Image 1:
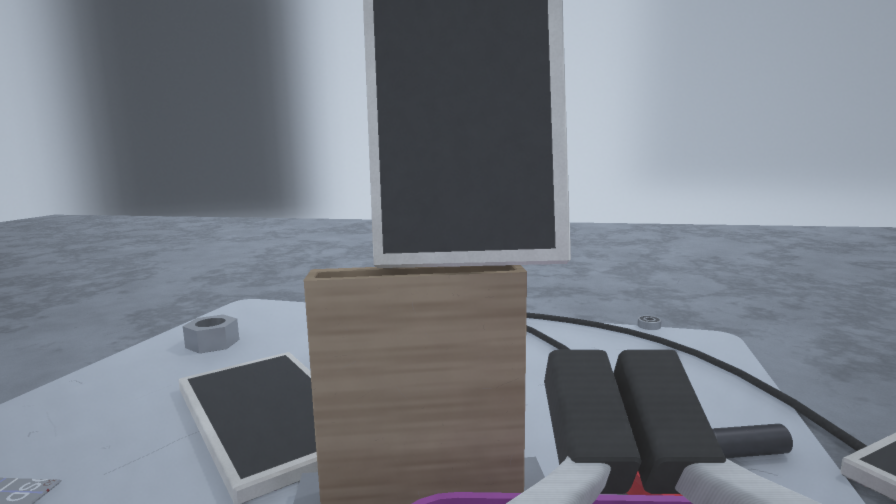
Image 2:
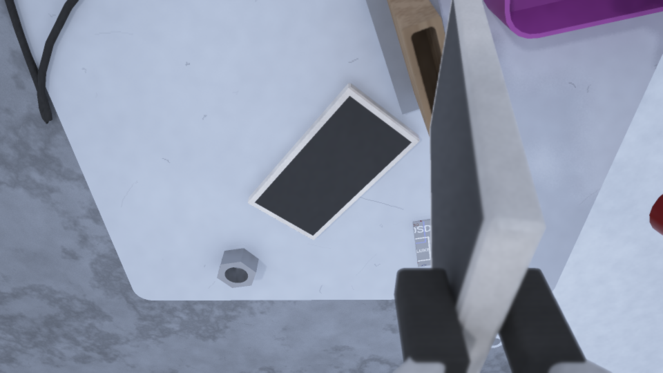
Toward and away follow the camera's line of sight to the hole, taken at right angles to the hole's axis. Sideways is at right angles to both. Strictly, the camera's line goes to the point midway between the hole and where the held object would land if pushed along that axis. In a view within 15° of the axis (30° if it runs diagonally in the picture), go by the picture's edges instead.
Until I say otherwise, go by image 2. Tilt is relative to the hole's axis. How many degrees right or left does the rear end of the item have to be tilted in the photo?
10° right.

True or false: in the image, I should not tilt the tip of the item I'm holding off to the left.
False

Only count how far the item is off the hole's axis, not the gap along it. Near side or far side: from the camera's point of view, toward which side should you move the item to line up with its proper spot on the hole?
Far side

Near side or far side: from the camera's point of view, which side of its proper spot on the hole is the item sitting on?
Near side

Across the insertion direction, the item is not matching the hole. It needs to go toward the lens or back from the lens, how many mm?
Back from the lens, 15.9 mm.

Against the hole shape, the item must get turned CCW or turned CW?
CCW

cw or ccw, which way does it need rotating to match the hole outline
ccw

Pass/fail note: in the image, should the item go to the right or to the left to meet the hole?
To the left

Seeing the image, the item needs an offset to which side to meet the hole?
The left

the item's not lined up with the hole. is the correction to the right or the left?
to the left
